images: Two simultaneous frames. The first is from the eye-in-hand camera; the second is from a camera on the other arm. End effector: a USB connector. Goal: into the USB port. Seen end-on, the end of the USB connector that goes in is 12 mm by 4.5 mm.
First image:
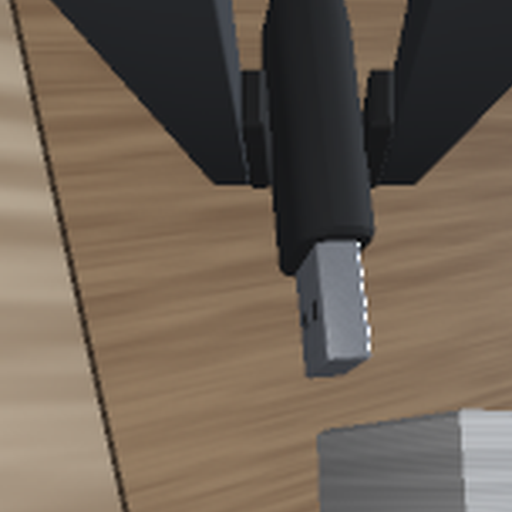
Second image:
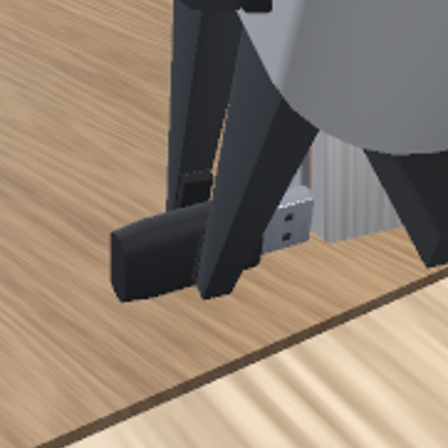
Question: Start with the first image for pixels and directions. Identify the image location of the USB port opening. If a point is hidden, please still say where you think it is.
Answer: (458, 420)
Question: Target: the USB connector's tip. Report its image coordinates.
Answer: (336, 369)
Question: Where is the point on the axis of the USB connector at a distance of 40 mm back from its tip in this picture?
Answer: (299, 17)
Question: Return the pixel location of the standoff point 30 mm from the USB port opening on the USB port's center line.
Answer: (440, 147)
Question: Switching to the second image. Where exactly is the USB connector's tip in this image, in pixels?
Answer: (307, 213)
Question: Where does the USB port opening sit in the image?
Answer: (305, 168)
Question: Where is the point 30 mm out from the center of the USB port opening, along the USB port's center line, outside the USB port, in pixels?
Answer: (171, 194)
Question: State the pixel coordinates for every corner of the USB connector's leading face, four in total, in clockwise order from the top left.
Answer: (304, 184), (315, 197), (309, 241), (298, 227)
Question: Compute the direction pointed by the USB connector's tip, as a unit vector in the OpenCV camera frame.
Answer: [0.82, -0.25, 0.51]
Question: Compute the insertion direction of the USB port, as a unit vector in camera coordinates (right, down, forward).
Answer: [0.85, -0.19, 0.49]
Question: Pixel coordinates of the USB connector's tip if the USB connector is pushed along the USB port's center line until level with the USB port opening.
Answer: (331, 207)
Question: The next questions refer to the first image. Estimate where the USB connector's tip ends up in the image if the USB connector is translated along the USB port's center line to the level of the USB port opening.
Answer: (339, 423)
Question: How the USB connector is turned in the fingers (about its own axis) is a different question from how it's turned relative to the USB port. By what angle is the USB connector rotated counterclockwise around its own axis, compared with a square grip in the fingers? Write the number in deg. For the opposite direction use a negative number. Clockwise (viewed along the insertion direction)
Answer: 10
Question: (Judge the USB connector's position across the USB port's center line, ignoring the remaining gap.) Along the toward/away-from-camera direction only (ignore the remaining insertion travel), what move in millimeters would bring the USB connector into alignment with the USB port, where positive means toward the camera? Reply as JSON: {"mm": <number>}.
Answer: {"mm": -3}
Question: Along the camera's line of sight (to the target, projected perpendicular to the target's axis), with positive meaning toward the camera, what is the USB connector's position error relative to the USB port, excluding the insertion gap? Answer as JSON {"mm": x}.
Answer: {"mm": 3}
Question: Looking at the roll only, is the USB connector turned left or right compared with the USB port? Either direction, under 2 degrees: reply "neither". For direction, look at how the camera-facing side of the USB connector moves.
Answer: left
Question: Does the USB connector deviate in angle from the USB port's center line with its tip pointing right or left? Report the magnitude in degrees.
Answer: right, 4 degrees
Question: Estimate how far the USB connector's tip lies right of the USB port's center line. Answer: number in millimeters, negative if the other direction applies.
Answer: -12
